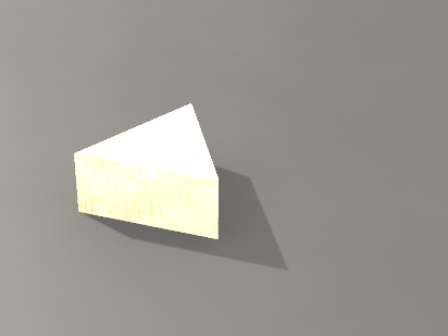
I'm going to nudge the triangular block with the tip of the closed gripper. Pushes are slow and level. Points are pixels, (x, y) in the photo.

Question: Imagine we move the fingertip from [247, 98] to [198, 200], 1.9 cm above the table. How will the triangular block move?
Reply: It slides, and turns clockwise by about 20° (seen from above).
